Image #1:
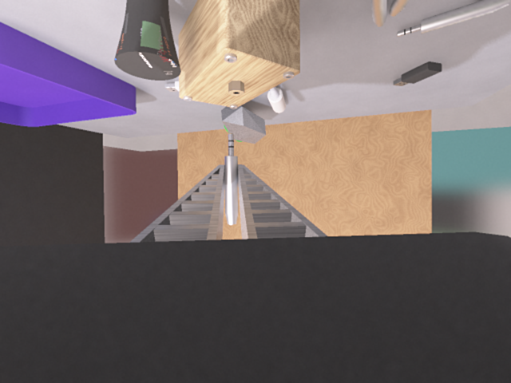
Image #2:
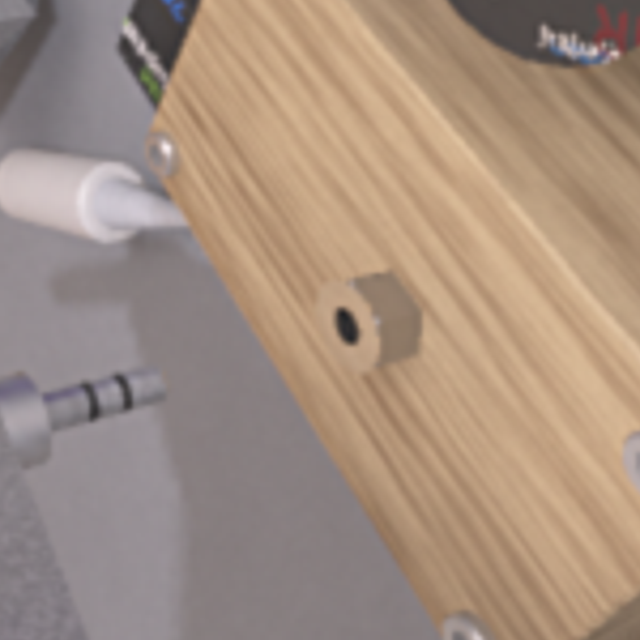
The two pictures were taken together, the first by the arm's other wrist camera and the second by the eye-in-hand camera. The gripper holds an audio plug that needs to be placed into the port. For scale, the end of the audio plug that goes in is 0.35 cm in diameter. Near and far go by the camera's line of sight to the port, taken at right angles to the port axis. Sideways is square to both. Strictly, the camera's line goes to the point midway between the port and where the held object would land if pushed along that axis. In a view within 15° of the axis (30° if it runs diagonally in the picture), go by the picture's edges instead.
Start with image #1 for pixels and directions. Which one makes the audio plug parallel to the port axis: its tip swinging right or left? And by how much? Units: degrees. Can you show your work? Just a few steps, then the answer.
Tip at (230, 133)
50 mm back along its center line: (231, 215)
If it were straight, that would be at (231, 215)
The difference has a component of 0.0 px right
At about 1.64 px/mm, that's 0.0 / 1.64 = 0.0 mm
Its back end leans asin(0.0 / 50) = 0° that way
So: 0°
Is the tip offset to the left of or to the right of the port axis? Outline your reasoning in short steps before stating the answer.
Tip at (230, 133), port at (236, 92)
Gap along the axis ≈ 26.8 mm
Pushed straight in, it lands at (230, 89)
Its miss has a component of 6.0 px left
Scale that way ≈ 1.62 px/mm
Offset = 6.0 / 1.62 = 3.7 mm
So: Left
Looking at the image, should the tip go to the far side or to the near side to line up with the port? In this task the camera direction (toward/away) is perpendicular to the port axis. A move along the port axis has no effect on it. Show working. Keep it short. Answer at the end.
Image #1: tip at (230, 133), port at (236, 92)
Image #2: tip at (161, 381), port at (347, 326)
Let g be the gap along the axis, d the offset away from image #1's camera, and s the offset to the right in image #1
s ≈ -3.7 mm
In image #1 it looks 23.2 mm out along the axis: 0.94 g + 0.34 d = 23.2
In image #2 it looks 0.4 mm across the axis (down is positive): -0.6 d + 0.8 s = 0.4
Solving: g = 26.7 mm, d = -5.6 mm
So: Far side
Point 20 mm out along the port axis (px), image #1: (236, 124)
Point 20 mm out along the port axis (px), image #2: (188, 369)
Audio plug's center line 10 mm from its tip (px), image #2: (69, 407)
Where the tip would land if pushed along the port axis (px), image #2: (385, 320)
